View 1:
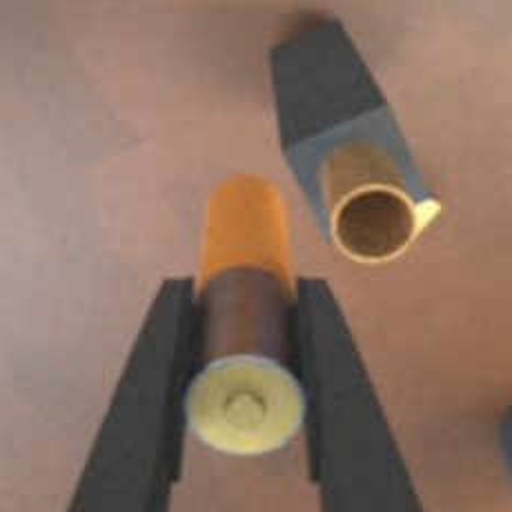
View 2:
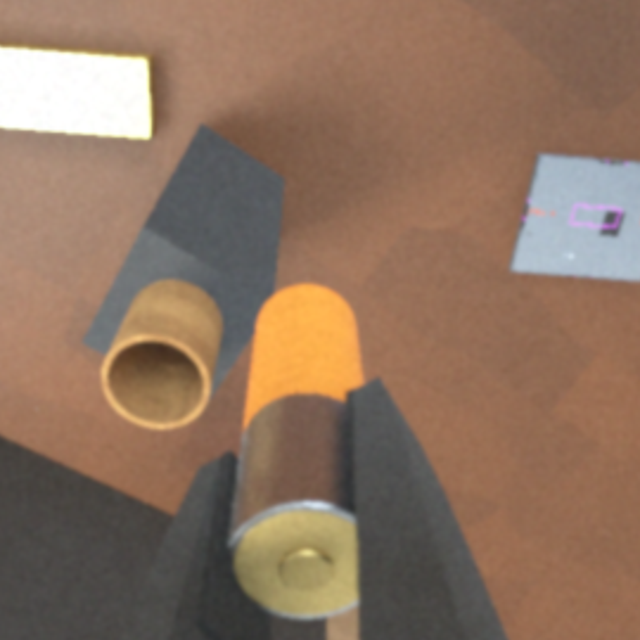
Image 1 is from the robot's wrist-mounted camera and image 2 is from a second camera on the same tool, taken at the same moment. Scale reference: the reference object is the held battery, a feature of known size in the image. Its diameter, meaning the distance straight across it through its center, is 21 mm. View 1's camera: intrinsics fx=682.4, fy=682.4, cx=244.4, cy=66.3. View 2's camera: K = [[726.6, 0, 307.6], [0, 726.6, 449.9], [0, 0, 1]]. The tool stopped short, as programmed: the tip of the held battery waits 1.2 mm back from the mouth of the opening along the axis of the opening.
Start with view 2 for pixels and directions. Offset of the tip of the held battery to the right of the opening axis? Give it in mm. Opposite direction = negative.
29.7
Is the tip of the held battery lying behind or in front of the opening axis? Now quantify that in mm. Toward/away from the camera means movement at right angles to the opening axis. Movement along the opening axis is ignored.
20.4 mm in front
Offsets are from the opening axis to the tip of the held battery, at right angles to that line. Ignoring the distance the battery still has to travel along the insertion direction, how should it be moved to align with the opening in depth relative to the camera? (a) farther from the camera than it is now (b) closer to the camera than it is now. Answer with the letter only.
a
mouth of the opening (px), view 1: (374, 224)
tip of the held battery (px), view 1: (244, 208)
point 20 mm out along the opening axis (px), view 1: (389, 266)
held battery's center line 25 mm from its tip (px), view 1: (244, 260)
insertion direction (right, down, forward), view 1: [0.00, -0.29, 0.96]
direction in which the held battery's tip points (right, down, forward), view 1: [0.00, -0.29, 0.96]
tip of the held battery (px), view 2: (306, 331)
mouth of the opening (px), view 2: (156, 383)
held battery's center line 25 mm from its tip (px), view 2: (306, 391)
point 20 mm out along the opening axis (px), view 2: (139, 434)
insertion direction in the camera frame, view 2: [0.00, -0.58, 0.82]
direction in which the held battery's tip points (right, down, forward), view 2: [0.00, -0.58, 0.82]
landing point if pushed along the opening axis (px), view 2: (306, 328)
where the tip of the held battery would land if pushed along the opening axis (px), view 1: (244, 206)
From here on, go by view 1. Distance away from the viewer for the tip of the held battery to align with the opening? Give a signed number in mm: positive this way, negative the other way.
12.1
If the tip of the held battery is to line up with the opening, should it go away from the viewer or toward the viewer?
away
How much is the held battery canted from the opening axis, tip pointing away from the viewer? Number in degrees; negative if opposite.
0
